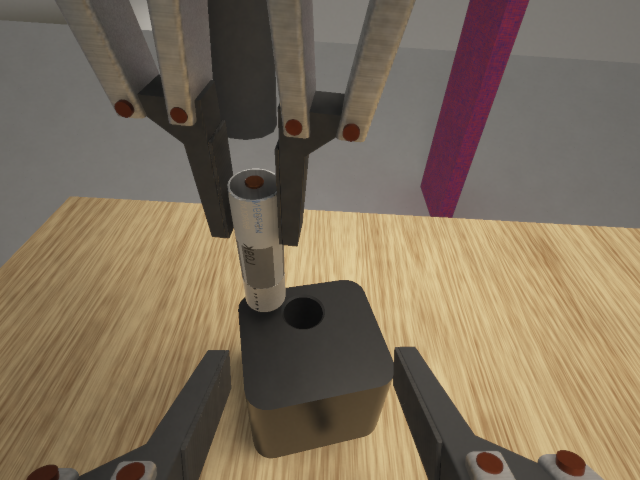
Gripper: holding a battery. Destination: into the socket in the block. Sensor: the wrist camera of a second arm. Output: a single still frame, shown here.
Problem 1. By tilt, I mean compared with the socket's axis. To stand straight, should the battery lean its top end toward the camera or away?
away

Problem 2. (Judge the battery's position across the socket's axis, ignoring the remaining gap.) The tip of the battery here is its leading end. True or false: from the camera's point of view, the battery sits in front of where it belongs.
False

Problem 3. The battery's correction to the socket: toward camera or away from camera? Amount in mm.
Toward camera, 3.4 mm.

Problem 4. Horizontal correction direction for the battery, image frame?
right
